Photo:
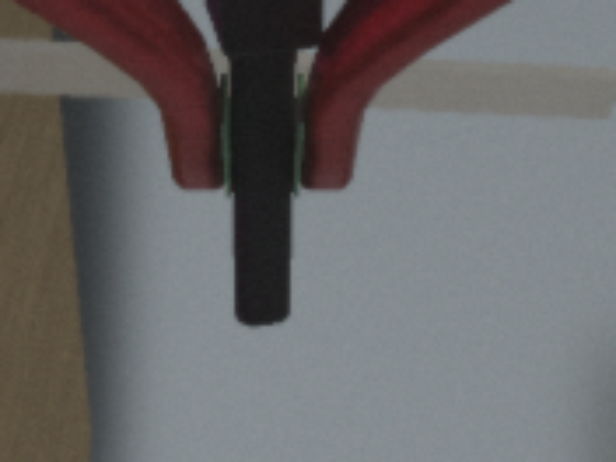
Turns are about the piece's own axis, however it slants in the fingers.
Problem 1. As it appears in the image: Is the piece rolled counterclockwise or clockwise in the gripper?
Counterclockwise
